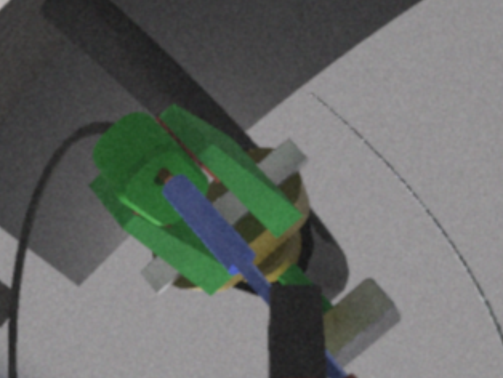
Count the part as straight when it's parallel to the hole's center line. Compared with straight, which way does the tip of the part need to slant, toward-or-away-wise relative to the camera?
Away from the camera

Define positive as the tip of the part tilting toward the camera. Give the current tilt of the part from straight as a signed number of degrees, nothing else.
3

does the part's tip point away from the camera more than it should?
no

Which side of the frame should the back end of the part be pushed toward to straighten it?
Left

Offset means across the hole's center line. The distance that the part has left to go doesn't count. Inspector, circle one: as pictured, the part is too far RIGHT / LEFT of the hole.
Right

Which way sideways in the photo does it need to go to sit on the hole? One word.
left

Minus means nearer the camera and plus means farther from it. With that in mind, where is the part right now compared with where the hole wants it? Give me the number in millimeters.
-2.7 mm

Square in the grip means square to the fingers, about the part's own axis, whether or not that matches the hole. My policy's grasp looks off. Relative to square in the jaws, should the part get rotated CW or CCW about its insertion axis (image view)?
CW

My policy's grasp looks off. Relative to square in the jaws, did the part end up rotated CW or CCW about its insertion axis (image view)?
CCW

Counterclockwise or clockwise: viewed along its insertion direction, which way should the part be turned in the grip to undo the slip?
It should be turned clockwise in the grip.
